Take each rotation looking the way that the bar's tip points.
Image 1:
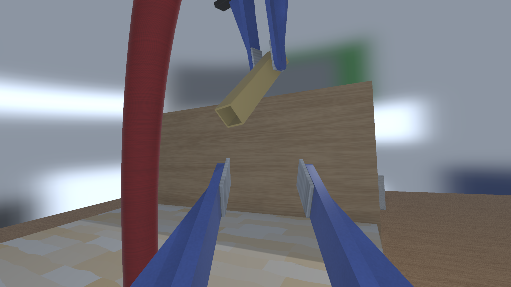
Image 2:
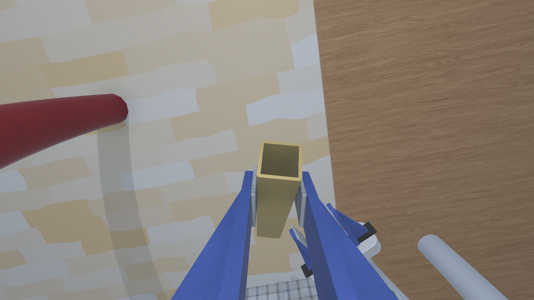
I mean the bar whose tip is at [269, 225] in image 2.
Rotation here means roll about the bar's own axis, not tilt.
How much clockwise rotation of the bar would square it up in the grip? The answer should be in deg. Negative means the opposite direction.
-5

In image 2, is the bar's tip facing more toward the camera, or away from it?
away
